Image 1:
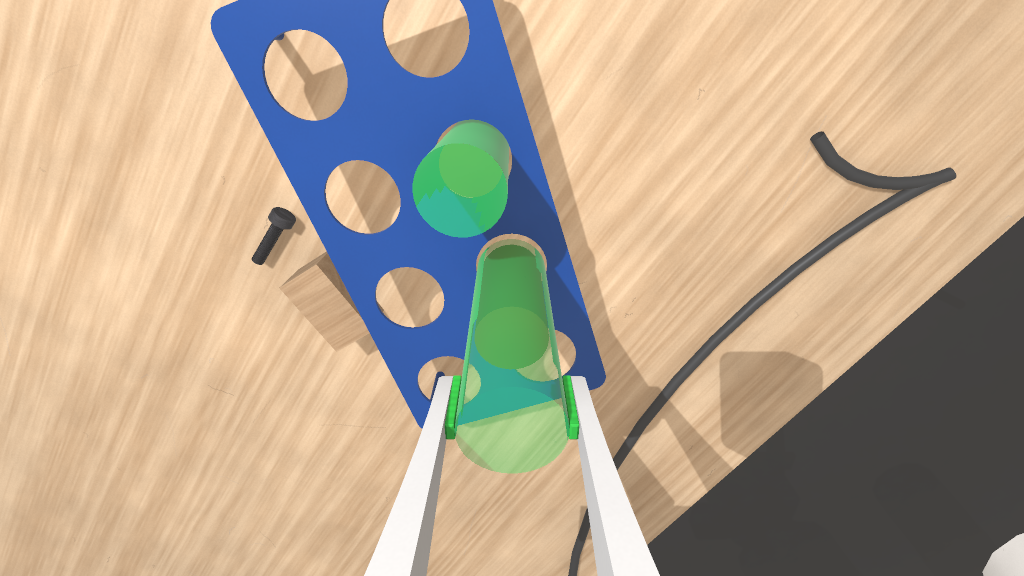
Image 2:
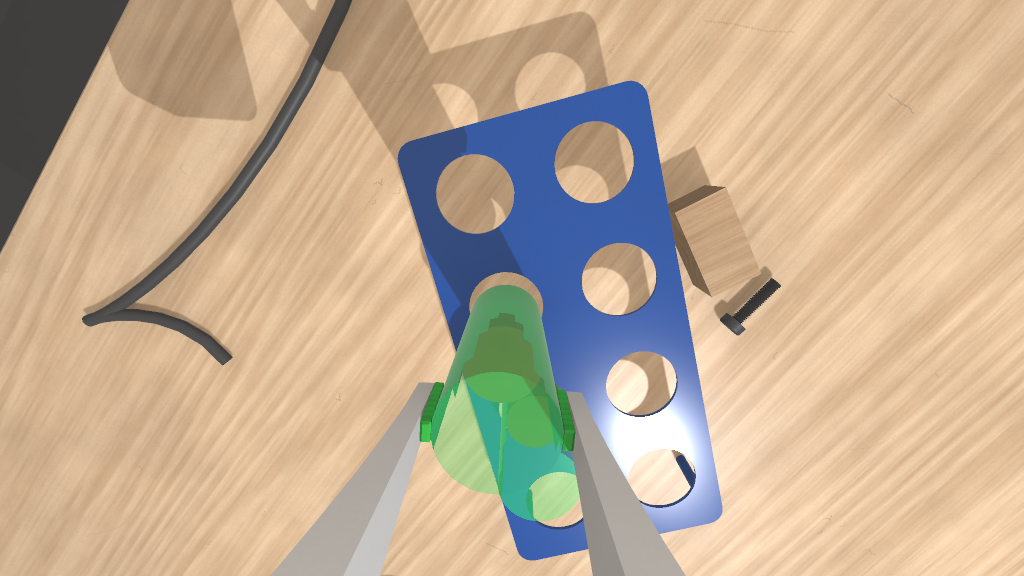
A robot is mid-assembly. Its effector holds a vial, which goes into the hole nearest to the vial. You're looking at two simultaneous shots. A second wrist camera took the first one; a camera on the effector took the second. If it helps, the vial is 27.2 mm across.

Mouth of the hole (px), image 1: (511, 267)
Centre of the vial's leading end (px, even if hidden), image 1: (511, 269)
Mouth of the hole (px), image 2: (506, 308)
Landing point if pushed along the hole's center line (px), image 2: (506, 313)
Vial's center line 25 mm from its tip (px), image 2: (504, 338)
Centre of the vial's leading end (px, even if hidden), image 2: (505, 318)
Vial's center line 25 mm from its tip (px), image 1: (511, 299)
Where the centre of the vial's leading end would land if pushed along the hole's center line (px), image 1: (511, 263)
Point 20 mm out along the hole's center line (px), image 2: (505, 324)
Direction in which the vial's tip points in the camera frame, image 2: [0.01, -0.20, 0.98]
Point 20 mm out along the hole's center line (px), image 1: (511, 287)
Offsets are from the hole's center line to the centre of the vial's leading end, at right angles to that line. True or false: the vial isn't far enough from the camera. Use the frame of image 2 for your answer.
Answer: False
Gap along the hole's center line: 6.9 mm
